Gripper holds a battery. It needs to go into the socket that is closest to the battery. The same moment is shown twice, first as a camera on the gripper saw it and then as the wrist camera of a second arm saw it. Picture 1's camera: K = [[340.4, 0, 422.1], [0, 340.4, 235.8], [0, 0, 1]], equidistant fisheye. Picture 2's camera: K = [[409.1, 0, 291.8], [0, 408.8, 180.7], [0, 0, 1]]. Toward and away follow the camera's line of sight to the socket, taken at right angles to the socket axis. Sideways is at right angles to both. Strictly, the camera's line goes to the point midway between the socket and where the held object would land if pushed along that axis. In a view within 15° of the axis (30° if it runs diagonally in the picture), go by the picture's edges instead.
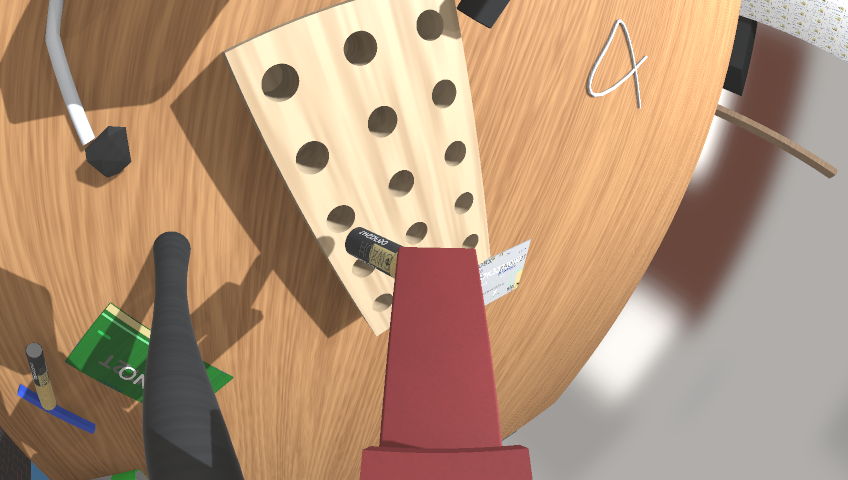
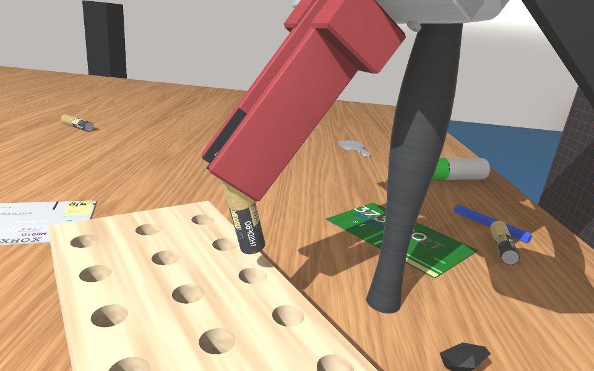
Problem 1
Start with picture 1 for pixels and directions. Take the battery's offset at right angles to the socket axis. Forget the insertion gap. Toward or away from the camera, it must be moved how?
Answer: Toward the camera
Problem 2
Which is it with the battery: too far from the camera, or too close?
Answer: Too far from the camera, 2 mm.
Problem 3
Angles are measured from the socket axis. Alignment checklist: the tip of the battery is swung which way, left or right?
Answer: left
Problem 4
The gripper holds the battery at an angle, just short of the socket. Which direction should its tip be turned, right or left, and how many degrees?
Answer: Right, 17 degrees
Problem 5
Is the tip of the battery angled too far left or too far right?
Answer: Too far left
